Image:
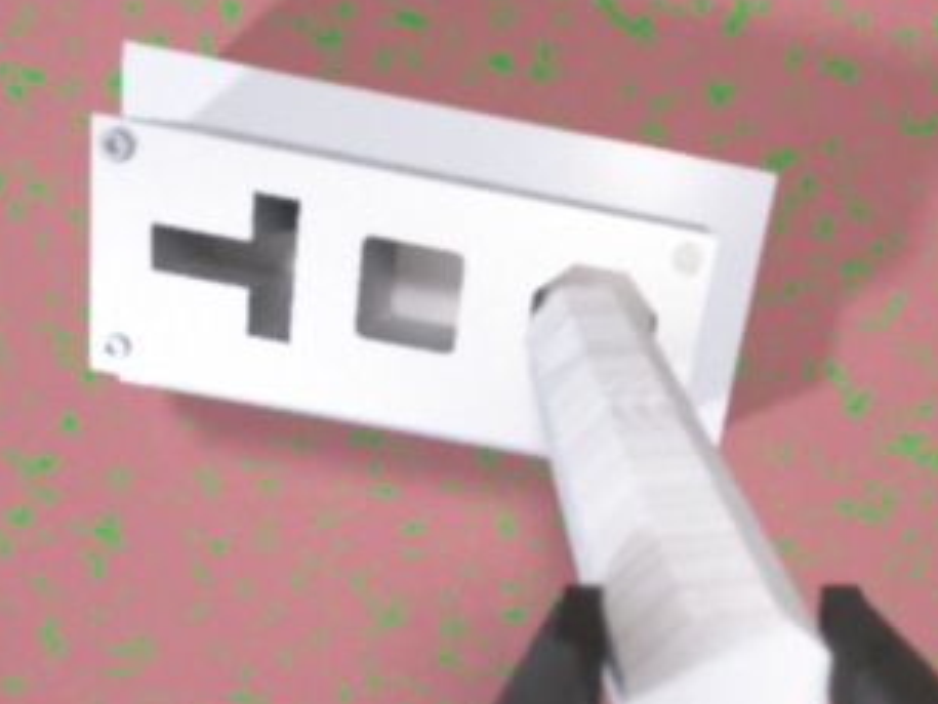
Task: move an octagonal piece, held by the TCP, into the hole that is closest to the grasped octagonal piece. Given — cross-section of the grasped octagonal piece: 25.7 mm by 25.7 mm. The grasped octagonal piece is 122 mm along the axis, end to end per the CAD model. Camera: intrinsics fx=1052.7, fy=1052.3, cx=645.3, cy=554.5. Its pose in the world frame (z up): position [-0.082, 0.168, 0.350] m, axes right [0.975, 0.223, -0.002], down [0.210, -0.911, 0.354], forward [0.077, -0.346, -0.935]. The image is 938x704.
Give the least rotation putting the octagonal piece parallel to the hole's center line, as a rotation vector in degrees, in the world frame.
[-9, -13, 0]
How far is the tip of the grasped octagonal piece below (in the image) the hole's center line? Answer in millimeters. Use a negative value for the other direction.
0.4
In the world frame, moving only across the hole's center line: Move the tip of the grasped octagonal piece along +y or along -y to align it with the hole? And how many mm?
+y, 0.5 mm
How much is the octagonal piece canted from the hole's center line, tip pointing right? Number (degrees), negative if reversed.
-11.0
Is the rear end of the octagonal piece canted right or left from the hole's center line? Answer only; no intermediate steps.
Right
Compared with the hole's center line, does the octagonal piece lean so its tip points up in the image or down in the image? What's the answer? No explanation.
Up
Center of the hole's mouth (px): [591, 330]
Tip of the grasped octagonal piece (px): [585, 343]
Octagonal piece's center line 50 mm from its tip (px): [625, 444]
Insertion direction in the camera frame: [0.00, -0.35, 0.94]
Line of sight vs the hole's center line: 9.2°
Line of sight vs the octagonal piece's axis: 22.2°
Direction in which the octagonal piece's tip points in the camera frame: [-0.19, -0.53, 0.83]
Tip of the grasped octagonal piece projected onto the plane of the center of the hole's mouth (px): [589, 332]
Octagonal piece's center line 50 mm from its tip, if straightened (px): [569, 392]
